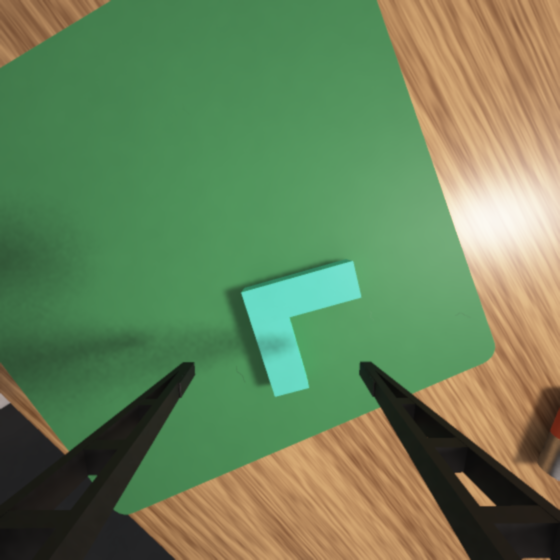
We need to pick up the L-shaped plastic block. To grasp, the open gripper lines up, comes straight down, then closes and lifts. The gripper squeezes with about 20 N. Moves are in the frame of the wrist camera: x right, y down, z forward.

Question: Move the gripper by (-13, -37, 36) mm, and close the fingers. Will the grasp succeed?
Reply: No.

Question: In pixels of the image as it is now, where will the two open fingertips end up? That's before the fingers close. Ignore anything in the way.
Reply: (195, 288) and (319, 288)

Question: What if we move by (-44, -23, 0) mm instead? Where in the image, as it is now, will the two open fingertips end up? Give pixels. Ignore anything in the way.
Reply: (103, 321) and (268, 320)

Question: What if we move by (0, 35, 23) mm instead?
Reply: (209, 414) and (345, 413)

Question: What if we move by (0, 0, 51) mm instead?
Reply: (221, 340) and (334, 340)

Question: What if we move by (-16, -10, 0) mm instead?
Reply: (161, 347) and (325, 347)

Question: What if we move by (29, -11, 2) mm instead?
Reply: (255, 343) and (416, 343)

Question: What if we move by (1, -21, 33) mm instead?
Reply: (216, 314) and (342, 314)

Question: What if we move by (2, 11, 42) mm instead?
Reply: (221, 360) and (340, 359)
